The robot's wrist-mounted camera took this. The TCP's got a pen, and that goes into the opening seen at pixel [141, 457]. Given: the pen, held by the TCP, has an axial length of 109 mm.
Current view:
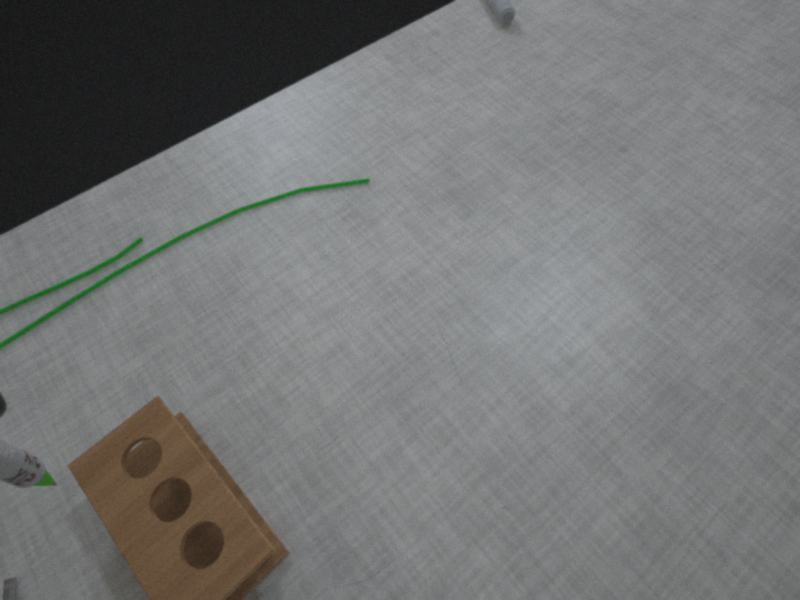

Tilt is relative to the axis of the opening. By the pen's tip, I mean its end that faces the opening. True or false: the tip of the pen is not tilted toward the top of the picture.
True
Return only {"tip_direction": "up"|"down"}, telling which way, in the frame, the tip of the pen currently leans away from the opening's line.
{"tip_direction": "down"}
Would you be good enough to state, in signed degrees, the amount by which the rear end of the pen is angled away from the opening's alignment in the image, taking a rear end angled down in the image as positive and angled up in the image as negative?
-5°
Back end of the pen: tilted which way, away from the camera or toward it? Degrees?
Toward the camera, 10°
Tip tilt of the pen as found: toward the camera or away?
As found, the tip is tilted 10° away from the camera.
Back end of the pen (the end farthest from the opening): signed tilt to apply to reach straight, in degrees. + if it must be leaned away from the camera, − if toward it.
10°
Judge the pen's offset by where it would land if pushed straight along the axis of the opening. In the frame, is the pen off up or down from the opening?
down
